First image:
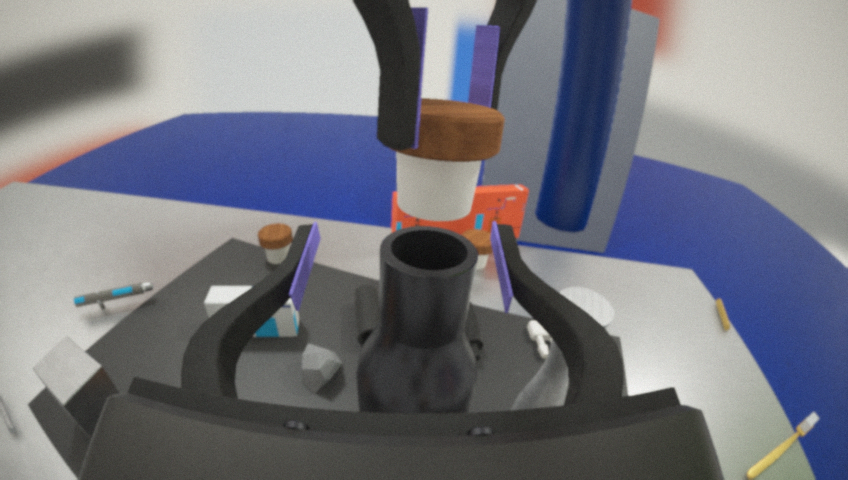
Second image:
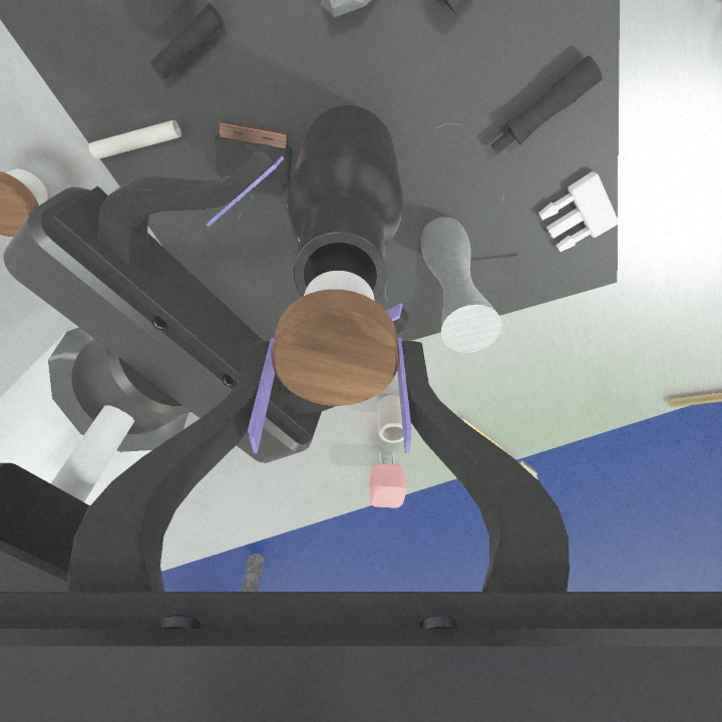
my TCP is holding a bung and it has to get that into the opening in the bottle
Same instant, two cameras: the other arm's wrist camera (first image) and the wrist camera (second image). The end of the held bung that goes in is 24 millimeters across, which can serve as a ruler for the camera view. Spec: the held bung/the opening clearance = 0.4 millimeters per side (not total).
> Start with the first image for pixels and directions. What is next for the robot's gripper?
It's lined up and straight, so slide it straight in.
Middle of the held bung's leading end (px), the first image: (434, 204)
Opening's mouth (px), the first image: (429, 248)
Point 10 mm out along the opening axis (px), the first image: (432, 220)
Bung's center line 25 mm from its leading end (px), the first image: (442, 122)
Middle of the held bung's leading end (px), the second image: (339, 301)
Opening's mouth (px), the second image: (340, 276)
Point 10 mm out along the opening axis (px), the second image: (339, 292)
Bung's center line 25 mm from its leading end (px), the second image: (335, 353)
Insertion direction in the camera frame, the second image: [0.00, -0.65, 0.76]
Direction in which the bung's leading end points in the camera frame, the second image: [0.00, -0.66, 0.75]
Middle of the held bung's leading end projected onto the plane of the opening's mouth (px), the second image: (340, 276)
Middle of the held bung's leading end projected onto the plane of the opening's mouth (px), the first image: (429, 248)
